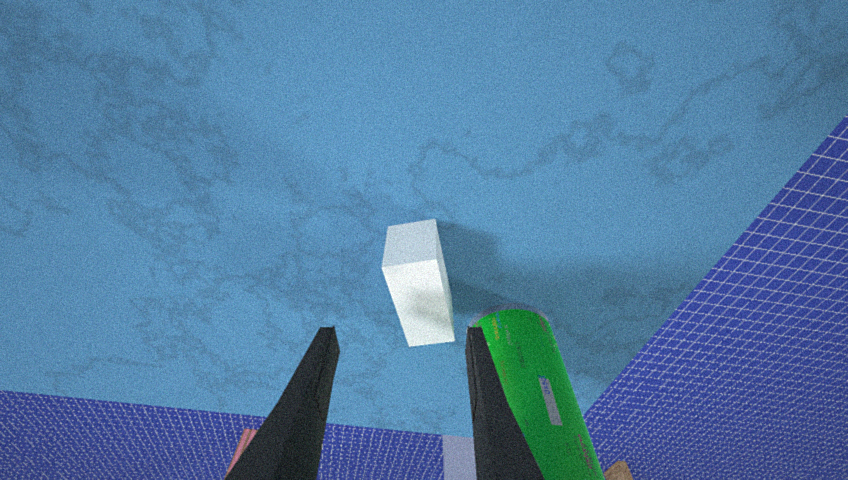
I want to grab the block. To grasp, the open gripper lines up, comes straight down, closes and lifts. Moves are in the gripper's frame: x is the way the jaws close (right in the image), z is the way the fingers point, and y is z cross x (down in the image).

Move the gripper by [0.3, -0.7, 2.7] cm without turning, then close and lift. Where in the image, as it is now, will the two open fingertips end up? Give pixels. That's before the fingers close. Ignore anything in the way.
[355, 278] and [469, 278]

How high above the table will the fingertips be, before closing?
3.5 cm

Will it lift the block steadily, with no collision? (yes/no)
no

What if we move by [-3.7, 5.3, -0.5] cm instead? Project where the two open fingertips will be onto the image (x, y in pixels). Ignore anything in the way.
[272, 420] and [379, 420]

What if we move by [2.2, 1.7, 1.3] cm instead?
[397, 340] and [510, 340]
